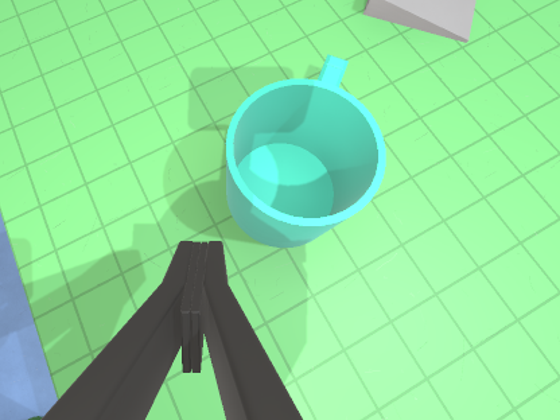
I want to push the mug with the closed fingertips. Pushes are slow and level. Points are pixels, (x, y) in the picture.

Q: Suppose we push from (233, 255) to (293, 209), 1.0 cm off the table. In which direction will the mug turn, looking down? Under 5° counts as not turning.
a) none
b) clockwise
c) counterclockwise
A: c

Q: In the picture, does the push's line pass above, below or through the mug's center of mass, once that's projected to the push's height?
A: Below it

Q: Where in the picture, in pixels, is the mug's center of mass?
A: (293, 167)

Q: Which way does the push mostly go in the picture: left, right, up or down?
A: right
